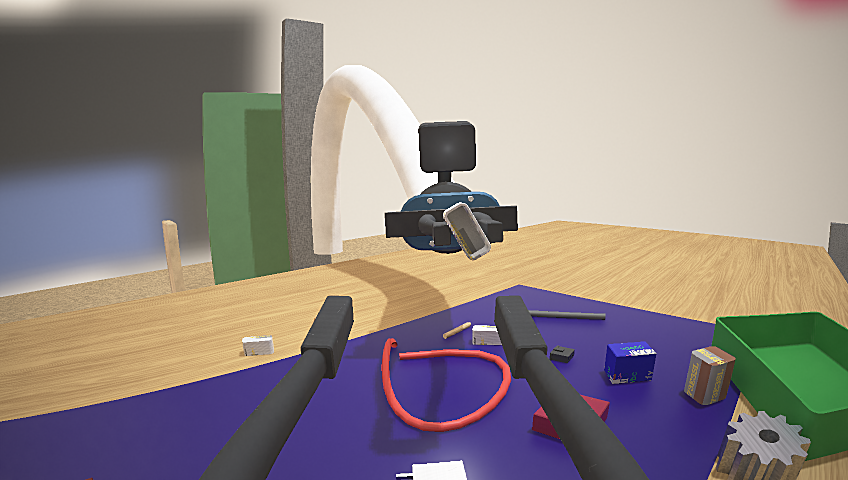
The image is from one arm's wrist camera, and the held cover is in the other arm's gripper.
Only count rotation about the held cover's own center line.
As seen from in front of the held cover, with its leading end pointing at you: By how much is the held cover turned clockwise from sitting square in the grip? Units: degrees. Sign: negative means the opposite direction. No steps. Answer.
-28

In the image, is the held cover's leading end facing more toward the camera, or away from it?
Toward
